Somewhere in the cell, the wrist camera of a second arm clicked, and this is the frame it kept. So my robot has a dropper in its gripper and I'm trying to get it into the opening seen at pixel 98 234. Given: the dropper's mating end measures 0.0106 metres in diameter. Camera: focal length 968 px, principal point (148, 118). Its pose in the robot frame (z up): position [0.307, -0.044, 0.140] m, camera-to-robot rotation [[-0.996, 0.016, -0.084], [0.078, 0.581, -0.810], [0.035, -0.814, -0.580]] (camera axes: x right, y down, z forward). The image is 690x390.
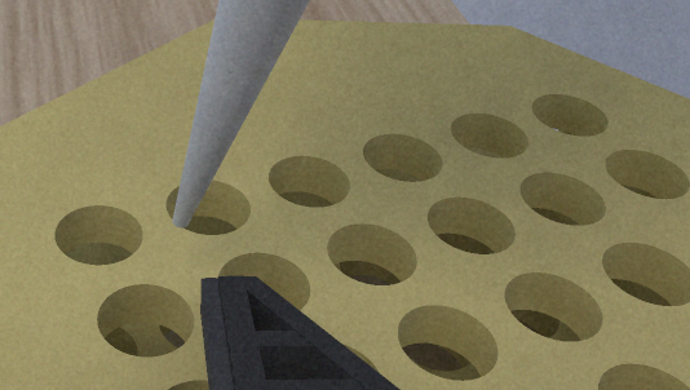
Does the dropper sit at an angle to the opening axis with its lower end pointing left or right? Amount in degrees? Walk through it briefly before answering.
Lower end at (180, 221)
30 mm back along its center line: (244, 46)
If it were straight, that would be at (194, 20)
The difference has a component of 49.0 px right
At about 9.05 px/mm, that's 49.0 / 9.05 = 5.4 mm
Its tail end leans asin(5.4 / 30) = 10° that way, so its lower end points left
Answer: 10 degrees left
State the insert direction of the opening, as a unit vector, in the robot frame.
[0.00, 0.00, -1.00]
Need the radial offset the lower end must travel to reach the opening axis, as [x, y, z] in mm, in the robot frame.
[10.2, -9.4, 0.0]
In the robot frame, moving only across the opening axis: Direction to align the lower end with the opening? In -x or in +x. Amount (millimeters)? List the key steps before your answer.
Move right ≈ -11.0 mm, along [-1.00, 0.09, 0.00]
Move away from the camera ≈ 8.4 mm, along [-0.09, -1.00, 0.00]
x: -11.0 × -1.0 + 8.4 × -0.09 = 10.2 mm
Answer: 10.2 mm +x
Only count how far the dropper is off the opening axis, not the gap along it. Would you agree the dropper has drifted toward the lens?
Yes
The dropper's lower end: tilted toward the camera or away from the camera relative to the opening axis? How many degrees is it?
8 degrees away
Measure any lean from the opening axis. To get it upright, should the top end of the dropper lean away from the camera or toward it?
away
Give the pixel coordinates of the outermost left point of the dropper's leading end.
(172, 220)
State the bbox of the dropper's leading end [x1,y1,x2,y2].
[172, 215, 188, 228]
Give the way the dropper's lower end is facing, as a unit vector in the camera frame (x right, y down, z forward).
[-0.21, 0.71, 0.67]
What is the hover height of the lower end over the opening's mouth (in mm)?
10.3
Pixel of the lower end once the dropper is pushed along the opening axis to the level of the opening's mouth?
(176, 278)
